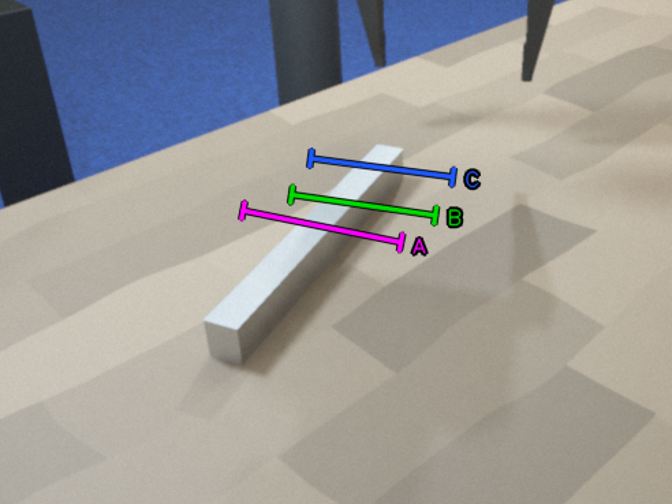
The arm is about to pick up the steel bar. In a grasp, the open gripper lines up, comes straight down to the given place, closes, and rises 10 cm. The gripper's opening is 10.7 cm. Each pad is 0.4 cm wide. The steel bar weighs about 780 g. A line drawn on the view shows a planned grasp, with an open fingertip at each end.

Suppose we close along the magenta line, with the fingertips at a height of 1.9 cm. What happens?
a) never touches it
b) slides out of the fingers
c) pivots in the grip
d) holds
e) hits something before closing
d
